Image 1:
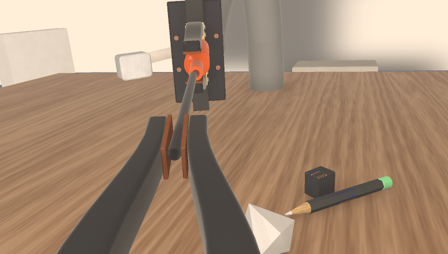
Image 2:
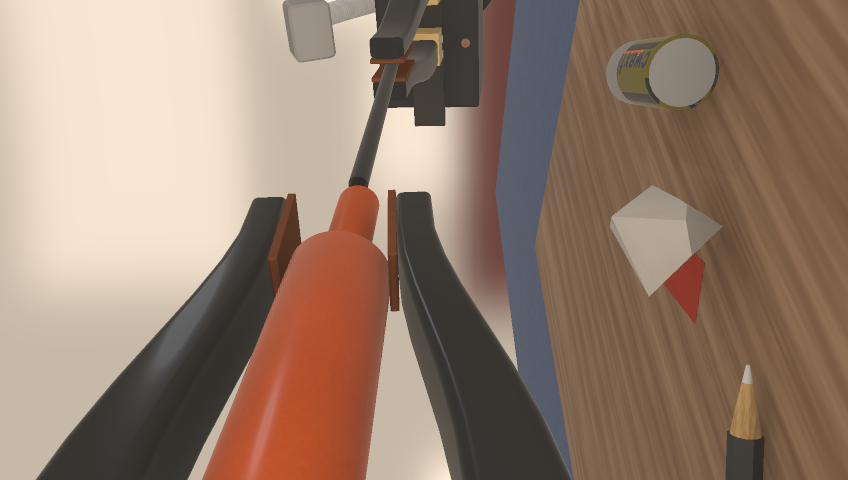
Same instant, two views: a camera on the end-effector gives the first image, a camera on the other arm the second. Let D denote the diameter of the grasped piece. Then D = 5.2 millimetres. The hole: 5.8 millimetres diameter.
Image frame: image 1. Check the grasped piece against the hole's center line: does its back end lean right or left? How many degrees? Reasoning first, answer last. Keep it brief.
Tip at (193,75)
50 mm back along its center line: (188,94)
If it were straight, that would be at (190,94)
The difference has a component of 2.1 px left
At about 1.74 px/mm, that's 2.1 / 1.74 = 1.2 mm
Its back end leans asin(1.2 / 50) = 1° that way, so its tip points right
=> Left, 1°
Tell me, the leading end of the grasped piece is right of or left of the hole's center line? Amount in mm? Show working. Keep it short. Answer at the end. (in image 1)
Tip at (193,75), hole at (195,73)
Gap along the axis ≈ 9.1 mm
Pushed straight in, it lands at (193,72)
Its miss has a component of 1.9 px left
Scale that way ≈ 1.37 px/mm
Offset = 1.9 / 1.37 = 1.4 mm
=> Left, 1.4 mm
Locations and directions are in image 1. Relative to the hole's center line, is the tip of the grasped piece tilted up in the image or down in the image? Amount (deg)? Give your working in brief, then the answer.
Tip at (193,75)
50 mm back along its center line: (188,94)
If it were straight, that would be at (190,94)
The difference has a component of 0.8 px down in the image
At about 1.68 px/mm, that's 0.8 / 1.68 = 0.5 mm
Its back end leans asin(0.5 / 50) = 1° that way, so its tip points up in the image
=> Up, 1°
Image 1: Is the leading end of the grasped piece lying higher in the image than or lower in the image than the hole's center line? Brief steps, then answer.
Tip at (193,75), hole at (195,73)
Gap along the axis ≈ 9.1 mm
Pushed straight in, it lands at (193,72)
Its miss has a component of 1.4 px up in the image
Scale that way ≈ 1.36 px/mm
Offset = 1.4 / 1.36 = 1.0 mm
=> Higher
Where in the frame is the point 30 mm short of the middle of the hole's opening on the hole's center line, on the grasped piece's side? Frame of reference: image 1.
(194,83)
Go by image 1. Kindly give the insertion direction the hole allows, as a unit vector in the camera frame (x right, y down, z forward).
[-0.05, -0.35, 0.93]
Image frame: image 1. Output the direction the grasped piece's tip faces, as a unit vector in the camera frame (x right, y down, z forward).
[-0.02, -0.36, 0.93]
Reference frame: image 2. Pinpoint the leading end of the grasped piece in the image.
(358,184)
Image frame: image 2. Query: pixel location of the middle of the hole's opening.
(358,204)
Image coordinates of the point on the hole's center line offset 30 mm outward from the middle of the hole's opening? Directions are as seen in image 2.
(370,159)
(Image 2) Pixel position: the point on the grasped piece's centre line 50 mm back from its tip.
(376,119)
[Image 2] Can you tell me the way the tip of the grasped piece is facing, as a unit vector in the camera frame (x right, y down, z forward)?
[-0.03, 0.49, -0.87]
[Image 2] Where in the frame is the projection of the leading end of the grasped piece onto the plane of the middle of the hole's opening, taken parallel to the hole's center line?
(354,199)
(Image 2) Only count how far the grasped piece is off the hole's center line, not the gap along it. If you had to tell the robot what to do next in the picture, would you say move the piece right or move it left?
I'd say move it right.
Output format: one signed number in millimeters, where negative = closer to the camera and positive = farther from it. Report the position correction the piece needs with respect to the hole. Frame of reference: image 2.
0.9
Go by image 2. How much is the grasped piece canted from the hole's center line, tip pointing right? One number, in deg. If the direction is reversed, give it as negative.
0
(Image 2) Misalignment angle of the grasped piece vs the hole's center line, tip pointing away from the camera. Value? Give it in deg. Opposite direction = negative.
1
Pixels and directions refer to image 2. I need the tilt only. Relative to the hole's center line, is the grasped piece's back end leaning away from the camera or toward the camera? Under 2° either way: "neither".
neither
